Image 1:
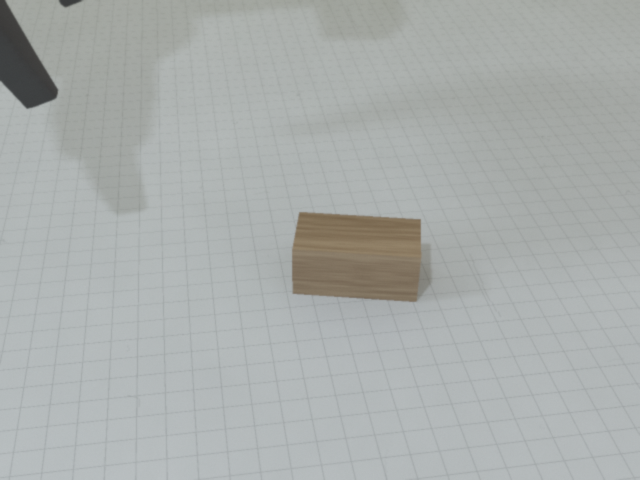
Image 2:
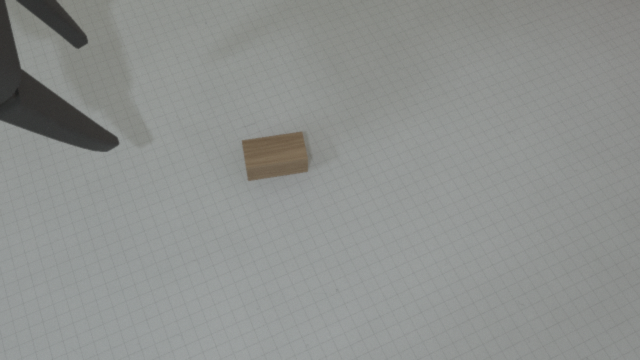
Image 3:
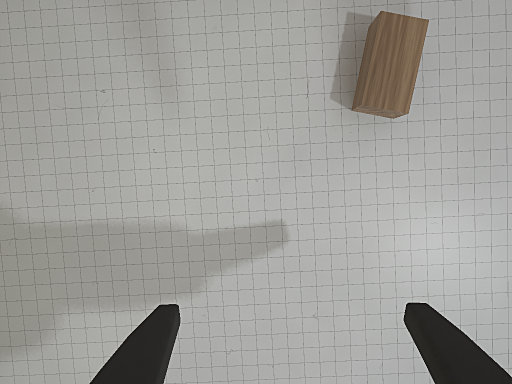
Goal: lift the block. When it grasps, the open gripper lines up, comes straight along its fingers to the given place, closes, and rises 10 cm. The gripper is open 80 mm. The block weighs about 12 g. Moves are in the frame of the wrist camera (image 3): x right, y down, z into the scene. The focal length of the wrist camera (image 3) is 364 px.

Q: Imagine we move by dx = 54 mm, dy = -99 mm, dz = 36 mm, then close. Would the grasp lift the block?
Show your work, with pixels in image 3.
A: Open fingertips: (314, 70) and (491, 66)
Their height above the table: 26 mm
Way in: clear.
Between the pads: nothing. They close 5 mm short of it.
Answer: No.

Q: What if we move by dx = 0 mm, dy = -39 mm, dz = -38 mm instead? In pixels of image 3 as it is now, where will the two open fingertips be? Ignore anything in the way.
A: (148, 208) and (466, 204)

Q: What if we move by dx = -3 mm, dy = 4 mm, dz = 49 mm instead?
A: (193, 287) and (357, 286)

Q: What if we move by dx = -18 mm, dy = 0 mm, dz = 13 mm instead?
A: (140, 302) and (345, 301)

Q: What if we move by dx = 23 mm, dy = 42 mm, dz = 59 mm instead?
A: (247, 357) and (402, 356)

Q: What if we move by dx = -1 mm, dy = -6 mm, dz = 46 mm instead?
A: (197, 269) and (363, 267)

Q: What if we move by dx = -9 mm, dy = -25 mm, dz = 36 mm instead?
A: (176, 232) and (352, 230)
